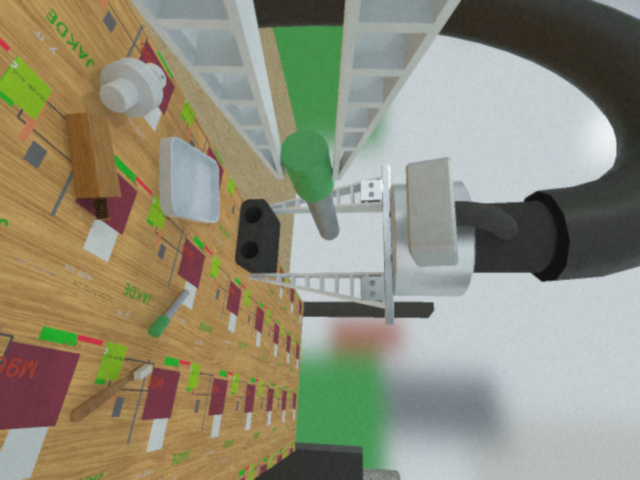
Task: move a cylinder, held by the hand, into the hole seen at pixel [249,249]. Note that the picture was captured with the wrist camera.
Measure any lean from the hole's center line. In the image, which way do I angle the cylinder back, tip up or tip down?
Tip down
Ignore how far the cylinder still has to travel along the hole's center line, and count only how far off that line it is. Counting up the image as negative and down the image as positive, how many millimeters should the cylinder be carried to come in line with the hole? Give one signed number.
+2.9 mm
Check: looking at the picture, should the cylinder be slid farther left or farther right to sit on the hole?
Farther left
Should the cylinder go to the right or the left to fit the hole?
It should go to the left.
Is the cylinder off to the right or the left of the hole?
It's off to the right.
